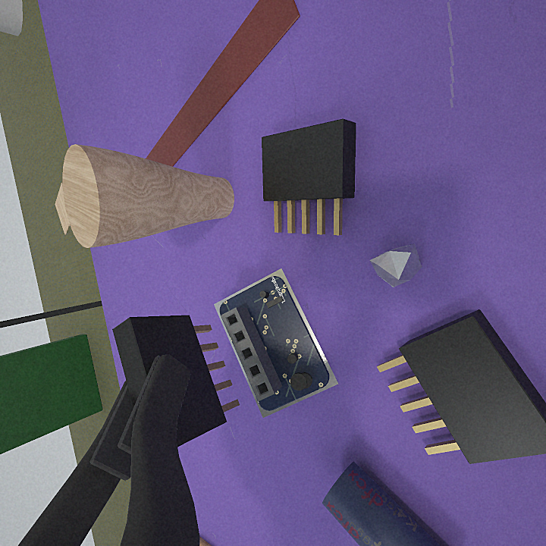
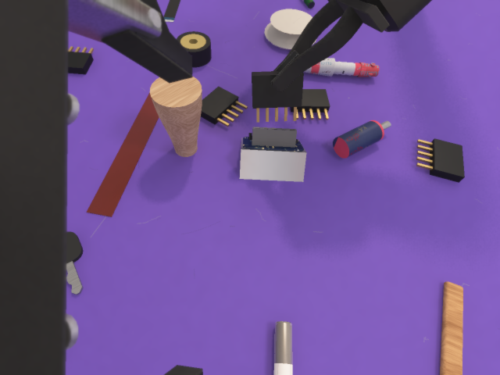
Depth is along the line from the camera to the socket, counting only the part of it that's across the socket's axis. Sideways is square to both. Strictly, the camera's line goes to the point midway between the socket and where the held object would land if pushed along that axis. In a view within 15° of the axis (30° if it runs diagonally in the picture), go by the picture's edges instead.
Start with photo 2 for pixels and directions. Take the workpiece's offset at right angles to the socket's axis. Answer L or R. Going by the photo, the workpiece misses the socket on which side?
R

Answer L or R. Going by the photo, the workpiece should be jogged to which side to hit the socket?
L

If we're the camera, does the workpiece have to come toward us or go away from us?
away from us

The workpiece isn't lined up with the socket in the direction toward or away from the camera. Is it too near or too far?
Too near

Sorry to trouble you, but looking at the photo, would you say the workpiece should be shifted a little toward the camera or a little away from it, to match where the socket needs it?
away

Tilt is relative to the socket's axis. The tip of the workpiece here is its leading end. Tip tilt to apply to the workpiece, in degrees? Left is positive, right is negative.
+4°

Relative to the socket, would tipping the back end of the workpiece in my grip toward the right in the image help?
Yes

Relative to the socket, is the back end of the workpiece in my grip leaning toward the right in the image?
No

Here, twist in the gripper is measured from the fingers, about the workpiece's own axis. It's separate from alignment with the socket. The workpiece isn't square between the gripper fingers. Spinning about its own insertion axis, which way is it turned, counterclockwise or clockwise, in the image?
clockwise

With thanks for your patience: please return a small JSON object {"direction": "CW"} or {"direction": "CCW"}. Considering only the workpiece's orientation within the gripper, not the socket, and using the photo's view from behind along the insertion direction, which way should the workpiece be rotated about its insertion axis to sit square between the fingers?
{"direction": "CCW"}

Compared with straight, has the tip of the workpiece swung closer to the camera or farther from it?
farther

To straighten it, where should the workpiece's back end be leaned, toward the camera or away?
It should be leaned away from the camera.
